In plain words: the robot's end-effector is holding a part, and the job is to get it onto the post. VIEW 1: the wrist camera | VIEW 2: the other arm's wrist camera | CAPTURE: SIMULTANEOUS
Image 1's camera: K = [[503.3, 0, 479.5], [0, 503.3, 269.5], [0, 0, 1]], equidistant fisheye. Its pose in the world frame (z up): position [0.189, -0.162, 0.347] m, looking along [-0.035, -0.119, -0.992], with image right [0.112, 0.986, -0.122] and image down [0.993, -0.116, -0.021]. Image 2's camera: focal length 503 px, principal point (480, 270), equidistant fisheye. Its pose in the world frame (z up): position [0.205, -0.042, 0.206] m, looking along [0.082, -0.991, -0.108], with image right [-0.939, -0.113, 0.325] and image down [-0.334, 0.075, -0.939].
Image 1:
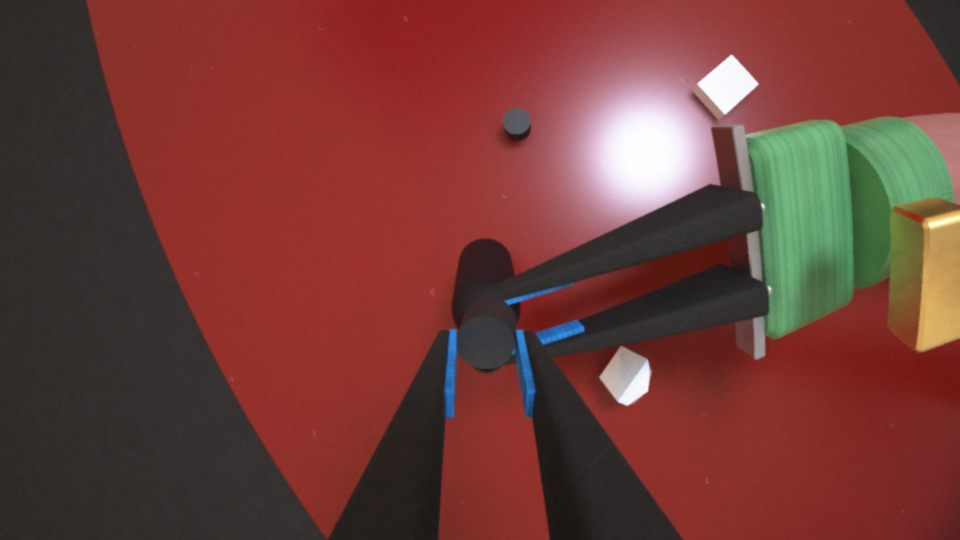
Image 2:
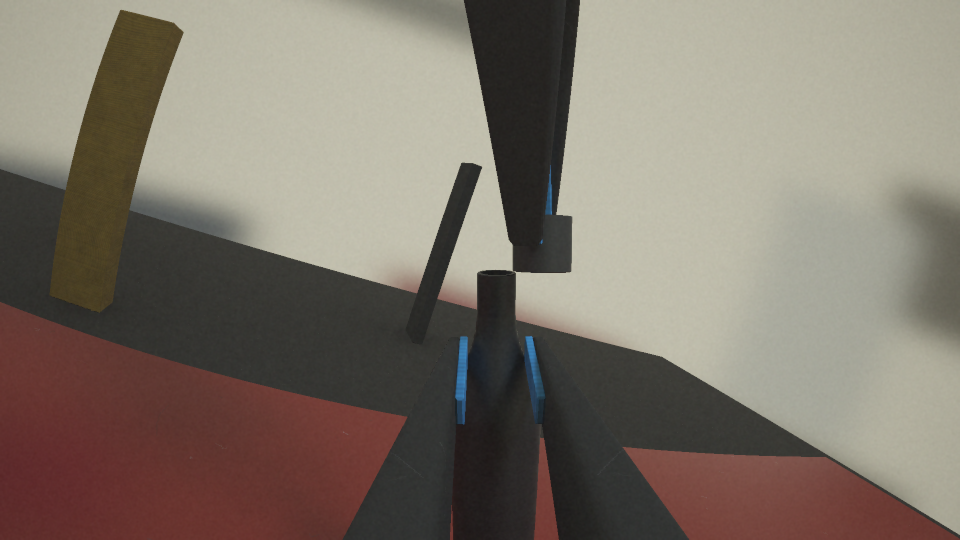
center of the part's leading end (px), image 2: (541, 271)
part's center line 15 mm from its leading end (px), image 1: (485, 343)
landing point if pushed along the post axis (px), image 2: (541, 274)
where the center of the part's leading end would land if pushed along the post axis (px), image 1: (489, 320)
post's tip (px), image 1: (487, 358)
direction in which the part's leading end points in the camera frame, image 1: [0.10, -0.30, 0.95]
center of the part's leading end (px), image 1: (489, 321)

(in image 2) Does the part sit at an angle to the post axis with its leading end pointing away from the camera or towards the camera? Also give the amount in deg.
towards, 6°

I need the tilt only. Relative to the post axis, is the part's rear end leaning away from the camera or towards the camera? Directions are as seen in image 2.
away
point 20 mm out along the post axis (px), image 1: (487, 390)
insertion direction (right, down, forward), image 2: [0.00, 0.99, 0.15]
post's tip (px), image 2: (496, 272)

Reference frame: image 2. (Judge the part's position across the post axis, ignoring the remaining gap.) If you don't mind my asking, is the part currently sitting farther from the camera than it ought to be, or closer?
closer

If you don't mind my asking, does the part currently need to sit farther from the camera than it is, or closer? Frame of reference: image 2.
farther

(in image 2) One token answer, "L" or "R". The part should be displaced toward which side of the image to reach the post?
L
